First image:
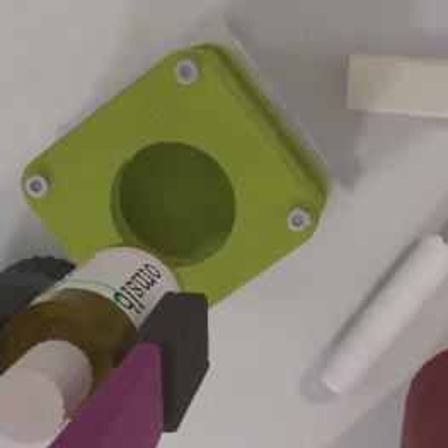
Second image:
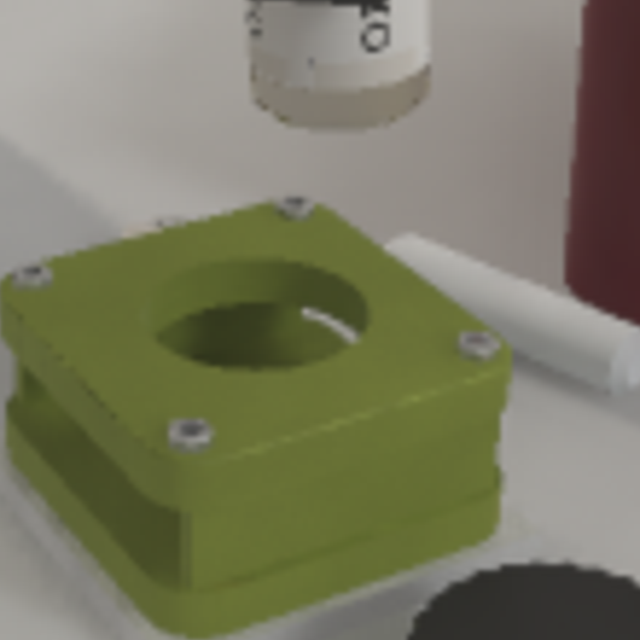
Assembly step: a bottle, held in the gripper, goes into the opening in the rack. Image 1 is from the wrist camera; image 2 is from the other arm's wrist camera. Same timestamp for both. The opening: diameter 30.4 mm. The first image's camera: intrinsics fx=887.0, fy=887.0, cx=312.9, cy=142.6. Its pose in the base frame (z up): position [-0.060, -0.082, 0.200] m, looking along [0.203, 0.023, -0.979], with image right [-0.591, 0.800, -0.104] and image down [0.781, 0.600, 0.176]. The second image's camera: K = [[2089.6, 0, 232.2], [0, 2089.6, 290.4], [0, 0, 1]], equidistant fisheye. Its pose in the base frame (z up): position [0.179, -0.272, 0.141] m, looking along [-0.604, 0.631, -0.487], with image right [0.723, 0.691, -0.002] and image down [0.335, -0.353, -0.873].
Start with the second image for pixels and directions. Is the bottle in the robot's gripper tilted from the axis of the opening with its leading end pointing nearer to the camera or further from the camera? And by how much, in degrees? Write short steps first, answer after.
If it were straight, the bottle would be seen about 66° from end-on
It's seen about 67° from end-on
Its rear end leans 67 - 66 = 1° further from the camera, so its leading end points nearer to the camera
Answer: Nearer, 1°
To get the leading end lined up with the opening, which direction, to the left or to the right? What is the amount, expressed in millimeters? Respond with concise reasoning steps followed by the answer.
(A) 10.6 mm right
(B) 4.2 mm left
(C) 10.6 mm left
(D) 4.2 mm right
Leading end at (340, 103), opening at (256, 311)
Gap along the axis ≈ 31.1 mm
Pushed straight in, it lands at (335, 316)
Its miss has a component of 79.1 px to the right
Scale that way ≈ 7.49 px/mm
Offset = 79.1 / 7.49 = 10.6 mm
Answer: C
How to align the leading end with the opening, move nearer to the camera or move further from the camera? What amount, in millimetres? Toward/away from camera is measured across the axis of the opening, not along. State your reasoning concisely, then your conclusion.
The second image: leading end at (340, 103), opening at (256, 311)
The first image: leading end at (134, 294), opening at (172, 205)
Let g be the gap along the axis, d the offset away from the second image's camera, and s the offset to the right in the second image
s ≈ 10.6 mm
In the second image it looks 26.4 mm out along the axis: 0.87 g + 0.5 d - 0.01 s = 26.4
In the first image it looks 17.7 mm out along the axis: 0.35 g - 0.73 d + 0.58 s = 17.7
Solving: g = 31.0 mm, d = -1.0 mm
Answer: Further, 1.0 mm
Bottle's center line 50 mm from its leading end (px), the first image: (37, 394)
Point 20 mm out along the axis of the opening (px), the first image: (148, 228)
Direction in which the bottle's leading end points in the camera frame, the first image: [0.08, -0.13, 0.99]
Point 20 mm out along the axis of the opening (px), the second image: (256, 177)
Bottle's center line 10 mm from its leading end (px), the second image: (338, 29)
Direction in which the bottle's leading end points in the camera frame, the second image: [0.05, 0.89, 0.46]
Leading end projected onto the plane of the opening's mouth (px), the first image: (173, 249)
